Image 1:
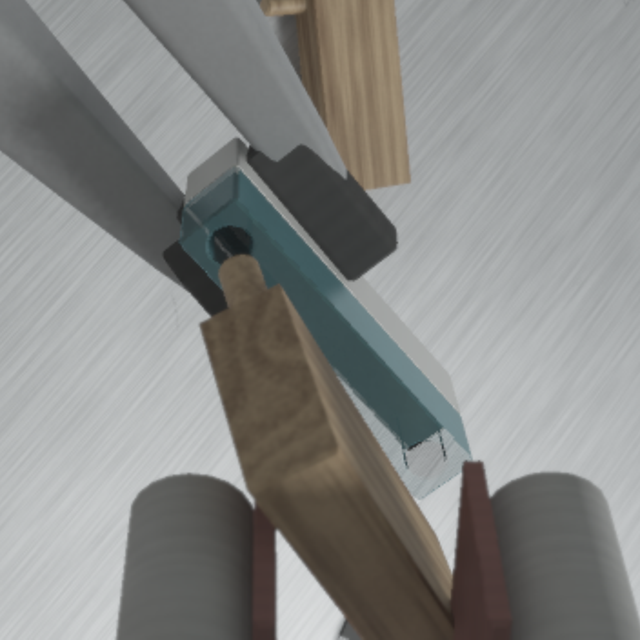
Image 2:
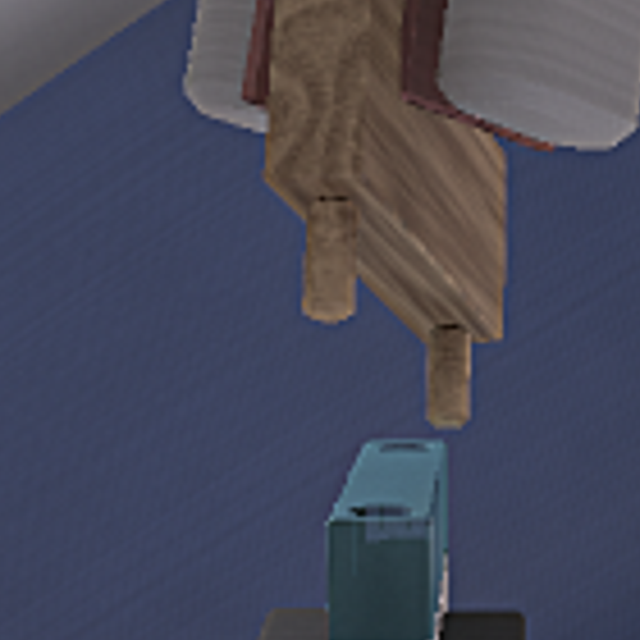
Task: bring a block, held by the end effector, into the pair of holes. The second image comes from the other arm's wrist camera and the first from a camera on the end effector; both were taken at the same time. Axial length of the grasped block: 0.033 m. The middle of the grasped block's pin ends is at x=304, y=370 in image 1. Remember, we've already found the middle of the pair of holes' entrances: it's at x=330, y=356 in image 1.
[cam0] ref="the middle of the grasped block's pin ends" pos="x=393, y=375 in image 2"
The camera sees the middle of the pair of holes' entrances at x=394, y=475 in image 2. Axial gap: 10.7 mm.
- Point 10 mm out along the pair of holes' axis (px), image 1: x=335, y=396
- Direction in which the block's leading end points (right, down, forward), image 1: [-0.23, -0.61, 0.76]
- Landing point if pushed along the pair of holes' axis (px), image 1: x=301, y=329
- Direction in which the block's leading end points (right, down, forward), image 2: [-0.02, 0.97, -0.23]
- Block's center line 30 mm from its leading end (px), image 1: x=379, y=579
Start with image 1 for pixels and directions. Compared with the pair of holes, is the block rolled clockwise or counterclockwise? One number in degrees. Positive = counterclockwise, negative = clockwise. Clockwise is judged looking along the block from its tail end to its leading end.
-14
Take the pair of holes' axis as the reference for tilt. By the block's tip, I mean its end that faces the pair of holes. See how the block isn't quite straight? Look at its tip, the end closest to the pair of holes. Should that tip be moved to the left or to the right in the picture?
Right
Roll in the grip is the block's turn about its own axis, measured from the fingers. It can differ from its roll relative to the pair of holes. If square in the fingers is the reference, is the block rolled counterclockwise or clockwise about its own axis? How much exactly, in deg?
Counterclockwise, 23°
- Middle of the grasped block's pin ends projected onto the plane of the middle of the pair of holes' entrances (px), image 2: x=394, y=484
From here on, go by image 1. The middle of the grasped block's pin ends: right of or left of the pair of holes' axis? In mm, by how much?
Left, 3.3 mm
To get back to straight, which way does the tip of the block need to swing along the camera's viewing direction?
Away from the camera
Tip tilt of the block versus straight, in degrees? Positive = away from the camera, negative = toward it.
-19°
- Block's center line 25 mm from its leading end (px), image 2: x=401, y=137
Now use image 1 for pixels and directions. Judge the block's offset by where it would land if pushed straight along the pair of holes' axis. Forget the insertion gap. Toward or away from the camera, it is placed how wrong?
Too much toward the camera
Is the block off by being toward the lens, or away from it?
Toward the lens, 4.2 mm.
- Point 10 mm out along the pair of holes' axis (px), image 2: x=393, y=377
